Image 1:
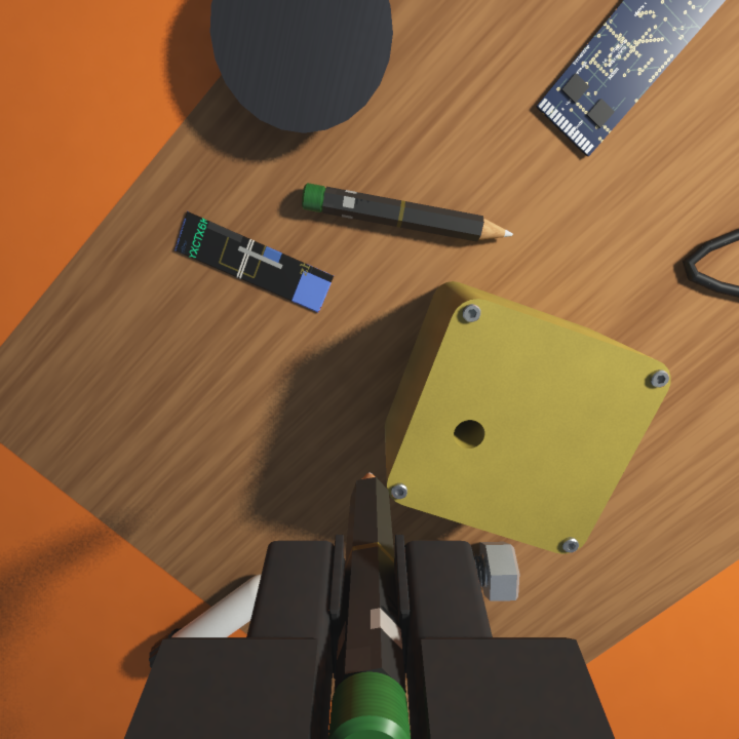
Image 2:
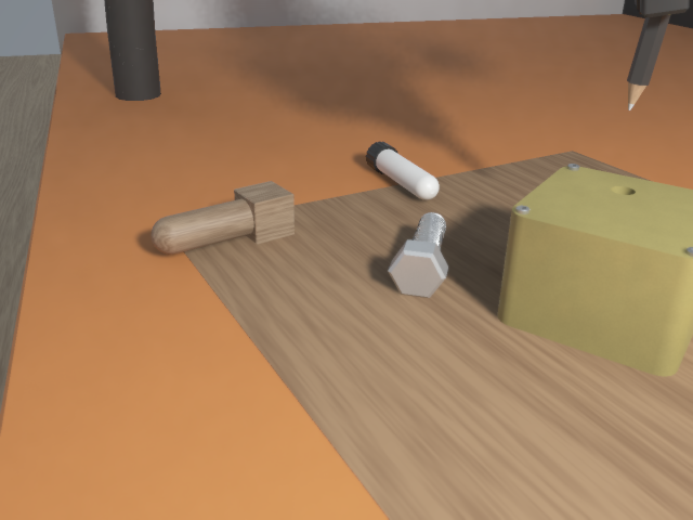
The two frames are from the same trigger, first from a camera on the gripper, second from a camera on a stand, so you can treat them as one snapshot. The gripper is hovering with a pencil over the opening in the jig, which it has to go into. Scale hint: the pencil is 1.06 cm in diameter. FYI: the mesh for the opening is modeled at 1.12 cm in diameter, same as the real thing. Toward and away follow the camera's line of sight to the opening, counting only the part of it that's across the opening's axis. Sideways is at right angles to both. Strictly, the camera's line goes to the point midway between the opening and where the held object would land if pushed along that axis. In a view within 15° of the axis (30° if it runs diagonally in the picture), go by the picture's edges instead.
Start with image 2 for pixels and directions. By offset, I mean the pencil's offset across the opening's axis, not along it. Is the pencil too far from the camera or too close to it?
Too far from the camera, by 34.8 mm.
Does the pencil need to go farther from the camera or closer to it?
Closer to the camera, by 34.8 mm.
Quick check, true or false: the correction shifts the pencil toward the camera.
True
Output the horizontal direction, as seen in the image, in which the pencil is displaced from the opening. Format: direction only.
left
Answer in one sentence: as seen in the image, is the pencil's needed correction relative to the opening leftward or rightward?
Its needed correction is rightward.
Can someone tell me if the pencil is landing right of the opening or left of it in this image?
It's landing left of it.
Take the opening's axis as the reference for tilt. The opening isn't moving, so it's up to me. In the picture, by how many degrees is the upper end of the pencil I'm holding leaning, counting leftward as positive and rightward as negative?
-5°
